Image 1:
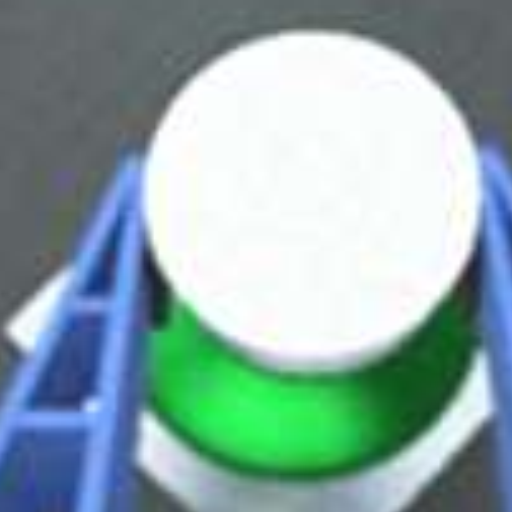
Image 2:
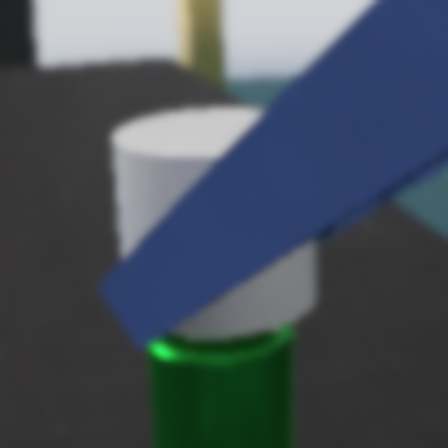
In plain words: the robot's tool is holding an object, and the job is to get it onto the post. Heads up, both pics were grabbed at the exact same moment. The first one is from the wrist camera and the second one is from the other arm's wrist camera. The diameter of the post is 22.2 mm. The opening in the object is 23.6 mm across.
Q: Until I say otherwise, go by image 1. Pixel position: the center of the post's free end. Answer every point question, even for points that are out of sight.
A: (309,246)
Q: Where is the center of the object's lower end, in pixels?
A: (312,240)
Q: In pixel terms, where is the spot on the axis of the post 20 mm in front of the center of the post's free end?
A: (316,210)
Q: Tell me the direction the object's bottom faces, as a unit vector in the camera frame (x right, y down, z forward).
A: [0.05, 0.38, 0.92]
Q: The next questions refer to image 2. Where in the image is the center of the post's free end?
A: (219,331)
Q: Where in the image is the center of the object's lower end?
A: (220,299)
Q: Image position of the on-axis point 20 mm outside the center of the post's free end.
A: (216,204)
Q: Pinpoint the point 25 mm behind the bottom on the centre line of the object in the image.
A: (213,138)
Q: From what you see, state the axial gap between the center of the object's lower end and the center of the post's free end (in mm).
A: 5.2 mm
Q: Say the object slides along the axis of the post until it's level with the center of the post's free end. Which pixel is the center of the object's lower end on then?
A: (221,331)
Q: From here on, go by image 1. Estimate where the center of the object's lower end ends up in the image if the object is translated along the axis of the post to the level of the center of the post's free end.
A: (311,248)
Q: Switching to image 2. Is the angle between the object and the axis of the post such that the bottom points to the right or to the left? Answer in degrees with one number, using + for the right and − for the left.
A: 0.8
